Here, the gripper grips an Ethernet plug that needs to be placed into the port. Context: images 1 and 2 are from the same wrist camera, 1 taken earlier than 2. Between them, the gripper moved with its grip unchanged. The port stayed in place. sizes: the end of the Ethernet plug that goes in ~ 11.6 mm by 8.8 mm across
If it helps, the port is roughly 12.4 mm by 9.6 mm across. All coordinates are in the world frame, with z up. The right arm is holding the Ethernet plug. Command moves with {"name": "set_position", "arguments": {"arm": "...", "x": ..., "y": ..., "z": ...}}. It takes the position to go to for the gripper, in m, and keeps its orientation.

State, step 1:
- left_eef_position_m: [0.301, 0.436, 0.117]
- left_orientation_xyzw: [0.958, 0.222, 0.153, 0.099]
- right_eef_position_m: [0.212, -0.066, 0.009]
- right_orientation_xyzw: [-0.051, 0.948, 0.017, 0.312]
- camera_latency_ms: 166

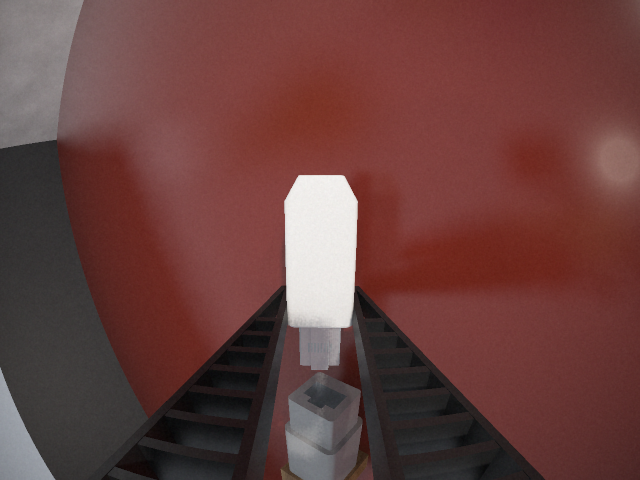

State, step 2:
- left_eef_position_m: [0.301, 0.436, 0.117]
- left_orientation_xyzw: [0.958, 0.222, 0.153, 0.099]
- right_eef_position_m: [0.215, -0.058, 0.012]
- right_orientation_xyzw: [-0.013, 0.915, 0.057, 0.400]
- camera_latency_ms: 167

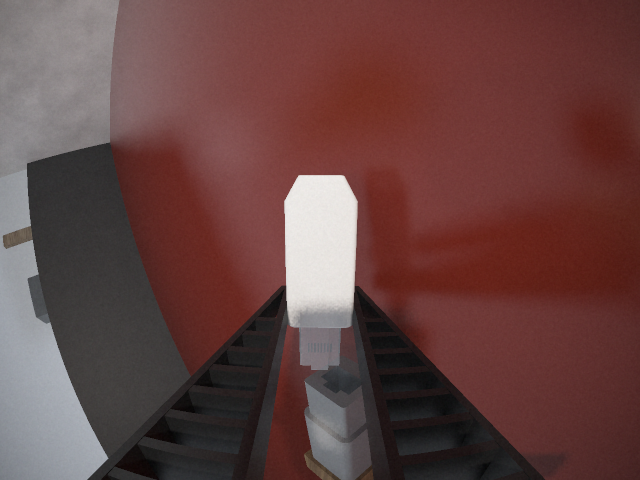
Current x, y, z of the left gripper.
[0.301, 0.436, 0.117]
